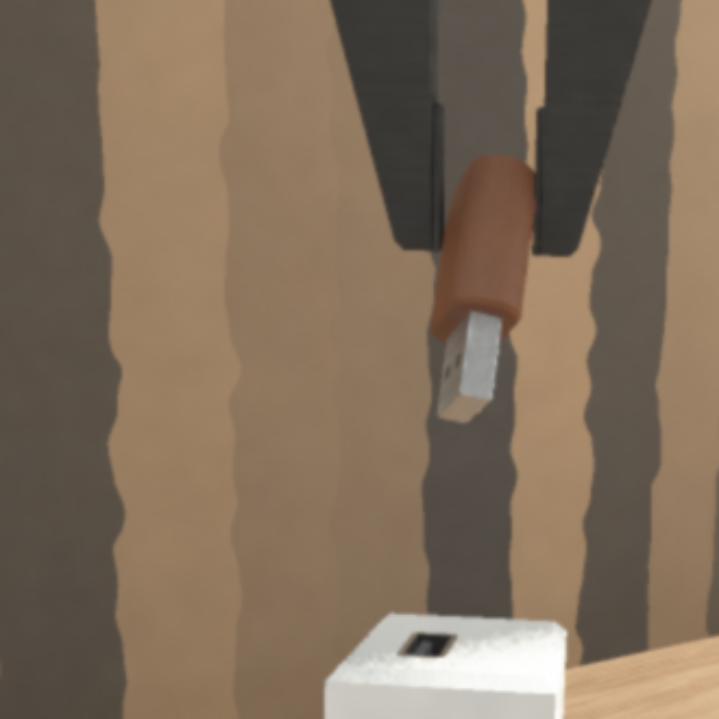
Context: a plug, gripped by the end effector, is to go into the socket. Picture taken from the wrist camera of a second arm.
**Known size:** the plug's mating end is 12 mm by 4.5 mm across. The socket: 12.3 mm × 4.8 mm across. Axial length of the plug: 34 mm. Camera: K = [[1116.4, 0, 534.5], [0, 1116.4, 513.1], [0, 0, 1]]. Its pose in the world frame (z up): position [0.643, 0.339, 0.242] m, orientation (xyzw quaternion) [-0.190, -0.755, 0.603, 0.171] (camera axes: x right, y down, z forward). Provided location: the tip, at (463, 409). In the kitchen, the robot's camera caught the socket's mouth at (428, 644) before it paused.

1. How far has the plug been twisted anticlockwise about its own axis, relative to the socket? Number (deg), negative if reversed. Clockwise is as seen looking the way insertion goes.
22

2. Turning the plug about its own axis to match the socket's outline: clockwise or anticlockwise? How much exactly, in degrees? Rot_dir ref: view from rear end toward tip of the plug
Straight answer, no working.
22 degrees clockwise

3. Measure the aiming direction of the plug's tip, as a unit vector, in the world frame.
[0.29, 0.33, -0.90]

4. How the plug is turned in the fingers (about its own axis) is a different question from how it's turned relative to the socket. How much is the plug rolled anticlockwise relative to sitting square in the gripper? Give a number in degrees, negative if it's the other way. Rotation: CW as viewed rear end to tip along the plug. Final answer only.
22

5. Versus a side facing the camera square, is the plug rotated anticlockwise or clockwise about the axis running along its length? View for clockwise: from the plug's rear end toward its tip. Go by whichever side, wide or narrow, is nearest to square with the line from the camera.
Anticlockwise

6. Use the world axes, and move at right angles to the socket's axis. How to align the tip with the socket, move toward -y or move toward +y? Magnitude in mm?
4.8 mm +y

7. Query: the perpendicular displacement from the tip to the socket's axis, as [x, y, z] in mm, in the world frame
[6.5, 4.8, 0.7]

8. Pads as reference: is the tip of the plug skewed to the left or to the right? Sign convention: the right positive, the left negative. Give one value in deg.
-3

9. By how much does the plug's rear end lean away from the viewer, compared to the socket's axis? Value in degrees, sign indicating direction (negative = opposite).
20

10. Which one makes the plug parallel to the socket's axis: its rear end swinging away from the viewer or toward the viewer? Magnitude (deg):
20 degrees toward

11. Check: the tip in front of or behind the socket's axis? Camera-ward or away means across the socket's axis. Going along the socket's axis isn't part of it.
Behind

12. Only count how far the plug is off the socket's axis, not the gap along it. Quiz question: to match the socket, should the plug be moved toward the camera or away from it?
Toward it

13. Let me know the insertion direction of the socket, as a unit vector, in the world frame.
[0.05, 0.08, -1.00]
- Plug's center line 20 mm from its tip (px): (481, 275)
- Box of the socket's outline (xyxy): [402, 633, 452, 657]
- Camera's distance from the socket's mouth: 15.0 cm
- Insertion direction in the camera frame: [-0.04, 0.99, 0.12]
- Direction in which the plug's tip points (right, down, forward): [-0.11, 0.97, -0.23]
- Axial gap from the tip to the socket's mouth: 31.2 mm
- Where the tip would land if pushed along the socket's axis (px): (456, 633)
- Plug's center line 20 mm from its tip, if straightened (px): (467, 260)
